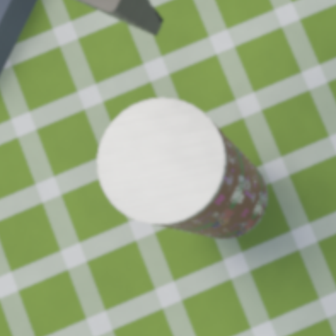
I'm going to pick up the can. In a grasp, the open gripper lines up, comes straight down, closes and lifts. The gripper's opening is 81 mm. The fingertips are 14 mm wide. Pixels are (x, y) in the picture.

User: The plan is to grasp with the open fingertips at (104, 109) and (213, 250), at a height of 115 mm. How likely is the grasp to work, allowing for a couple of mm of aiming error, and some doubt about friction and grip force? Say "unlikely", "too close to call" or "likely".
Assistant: likely
